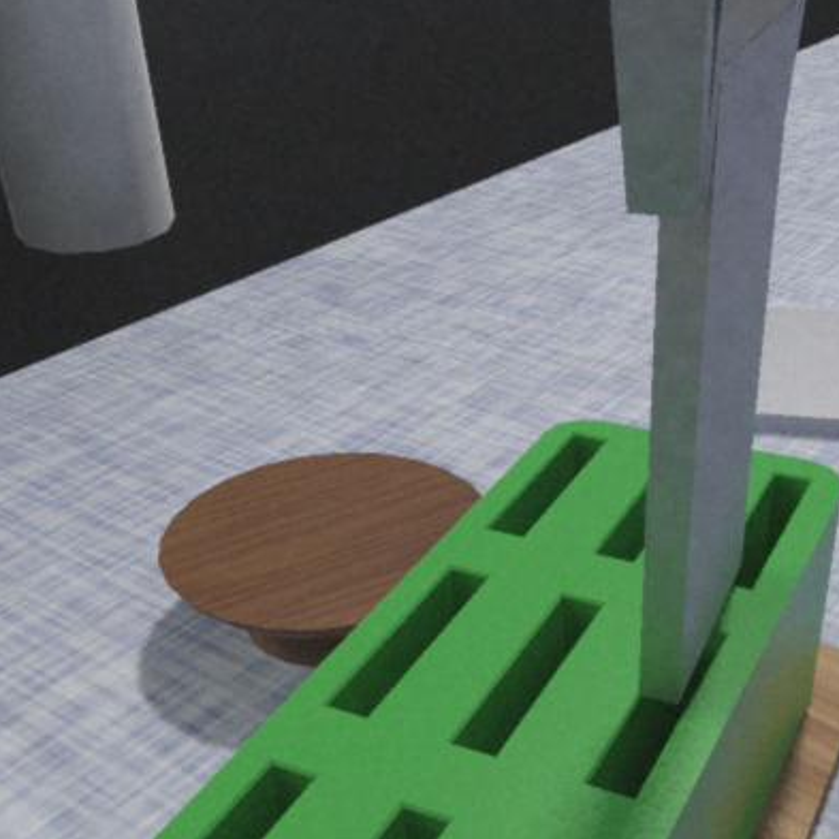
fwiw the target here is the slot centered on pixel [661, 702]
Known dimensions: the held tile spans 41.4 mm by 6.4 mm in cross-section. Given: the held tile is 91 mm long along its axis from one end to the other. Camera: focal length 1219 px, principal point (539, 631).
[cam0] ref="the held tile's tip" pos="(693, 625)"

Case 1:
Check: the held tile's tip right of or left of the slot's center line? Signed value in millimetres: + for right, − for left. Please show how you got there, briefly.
Leading end at (693, 625), slot at (661, 702)
Gap along the axis ≈ 2.2 mm
Pushed straight in, it lands at (692, 636)
Its miss has a component of 26.1 px right
Scale that way ≈ 6.2 px/mm
Offset = 26.1 / 6.2 = 4.2 mm
Answer: 4.2
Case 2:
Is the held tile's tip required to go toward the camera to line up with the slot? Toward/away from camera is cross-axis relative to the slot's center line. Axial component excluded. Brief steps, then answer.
Leading end at (693, 625), slot at (661, 702)
Gap along the axis ≈ 2.2 mm
Pushed straight in, it lands at (692, 636)
Its miss has a component of 67.9 px away from the camera
Scale that way ≈ 3.8 px/mm
Offset = 67.9 / 3.8 = 17.9 mm
Answer: yes
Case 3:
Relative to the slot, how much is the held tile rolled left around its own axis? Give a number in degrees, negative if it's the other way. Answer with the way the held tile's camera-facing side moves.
-4
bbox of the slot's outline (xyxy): [587, 623, 726, 796]
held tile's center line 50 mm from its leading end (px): (714, 343)
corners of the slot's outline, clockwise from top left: (683, 623), (726, 633), (636, 796), (587, 782)
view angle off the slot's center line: 50°
